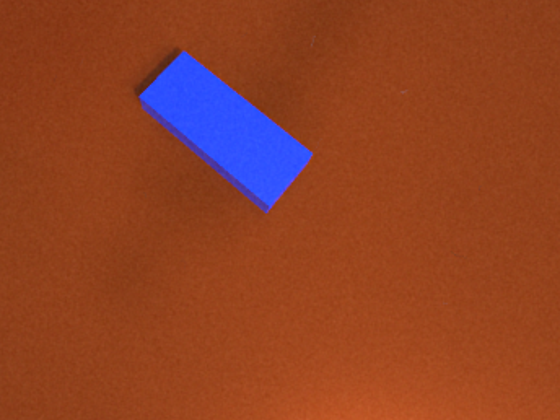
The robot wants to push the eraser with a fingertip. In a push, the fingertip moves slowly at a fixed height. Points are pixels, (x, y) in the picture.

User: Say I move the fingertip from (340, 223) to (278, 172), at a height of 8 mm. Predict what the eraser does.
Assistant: It slides along with almost no turn.
